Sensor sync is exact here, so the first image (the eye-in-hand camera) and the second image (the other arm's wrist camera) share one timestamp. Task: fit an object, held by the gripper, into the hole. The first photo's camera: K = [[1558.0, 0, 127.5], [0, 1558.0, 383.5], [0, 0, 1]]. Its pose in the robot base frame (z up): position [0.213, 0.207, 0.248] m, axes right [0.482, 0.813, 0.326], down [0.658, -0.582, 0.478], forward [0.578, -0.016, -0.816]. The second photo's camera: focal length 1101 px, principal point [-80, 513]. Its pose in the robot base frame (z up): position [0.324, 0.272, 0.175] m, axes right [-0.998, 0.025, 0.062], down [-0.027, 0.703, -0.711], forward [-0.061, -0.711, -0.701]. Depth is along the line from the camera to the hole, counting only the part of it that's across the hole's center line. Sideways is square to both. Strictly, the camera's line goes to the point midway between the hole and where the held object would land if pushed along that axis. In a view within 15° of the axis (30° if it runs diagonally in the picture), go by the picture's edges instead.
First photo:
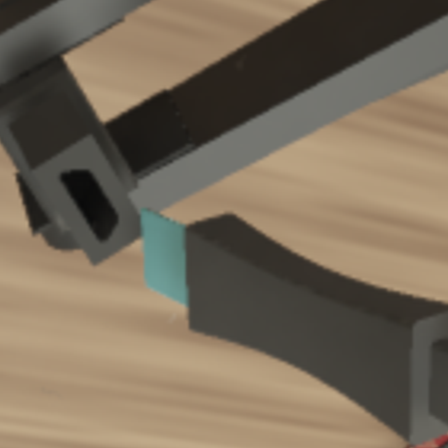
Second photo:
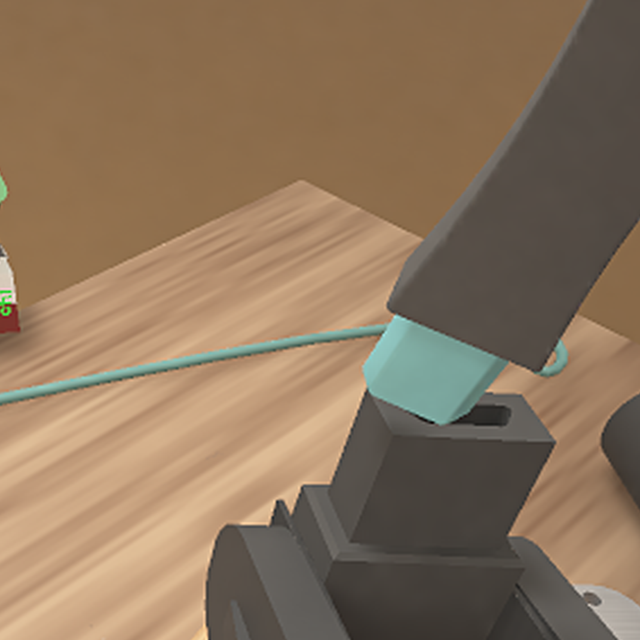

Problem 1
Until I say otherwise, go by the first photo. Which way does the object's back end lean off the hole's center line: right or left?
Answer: Right
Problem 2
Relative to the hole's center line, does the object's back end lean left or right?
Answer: Right
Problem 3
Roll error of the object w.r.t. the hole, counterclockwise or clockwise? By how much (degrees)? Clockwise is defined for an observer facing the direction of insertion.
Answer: Clockwise, 28°
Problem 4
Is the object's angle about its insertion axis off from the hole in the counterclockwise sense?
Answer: No.
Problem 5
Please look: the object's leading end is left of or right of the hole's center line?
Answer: Right
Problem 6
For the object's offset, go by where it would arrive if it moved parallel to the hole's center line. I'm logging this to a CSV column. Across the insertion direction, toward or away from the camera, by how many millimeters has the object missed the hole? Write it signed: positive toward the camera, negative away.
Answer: -5.3
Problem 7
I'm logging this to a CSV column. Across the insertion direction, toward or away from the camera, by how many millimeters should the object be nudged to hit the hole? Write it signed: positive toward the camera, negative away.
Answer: 5.3
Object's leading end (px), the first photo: [151, 244]
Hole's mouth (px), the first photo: [92, 202]
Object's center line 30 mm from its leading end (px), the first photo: [377, 348]
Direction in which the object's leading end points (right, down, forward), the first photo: [-0.54, -0.32, 0.77]
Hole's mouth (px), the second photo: [459, 413]
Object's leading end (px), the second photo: [409, 400]
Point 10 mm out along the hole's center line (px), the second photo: [514, 289]
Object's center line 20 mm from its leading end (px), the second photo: [570, 177]
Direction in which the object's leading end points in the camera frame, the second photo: [-0.04, 0.50, 0.87]
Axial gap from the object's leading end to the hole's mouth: 2.6 mm
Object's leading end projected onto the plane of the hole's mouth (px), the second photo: [397, 431]
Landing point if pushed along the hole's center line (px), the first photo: [143, 231]
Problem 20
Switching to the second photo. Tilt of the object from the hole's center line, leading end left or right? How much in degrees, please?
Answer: Left, 10°
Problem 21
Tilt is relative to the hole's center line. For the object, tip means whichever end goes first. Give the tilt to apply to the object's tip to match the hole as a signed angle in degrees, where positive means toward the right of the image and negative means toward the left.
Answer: +10°
